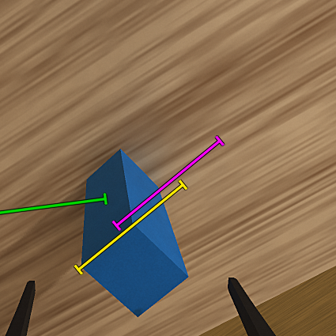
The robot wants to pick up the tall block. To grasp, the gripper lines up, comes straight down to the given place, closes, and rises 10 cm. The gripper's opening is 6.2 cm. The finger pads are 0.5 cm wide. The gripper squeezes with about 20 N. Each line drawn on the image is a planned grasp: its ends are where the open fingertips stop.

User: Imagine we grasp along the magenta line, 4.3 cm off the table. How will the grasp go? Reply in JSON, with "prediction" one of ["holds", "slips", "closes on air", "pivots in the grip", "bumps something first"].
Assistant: {"prediction": "bumps something first"}
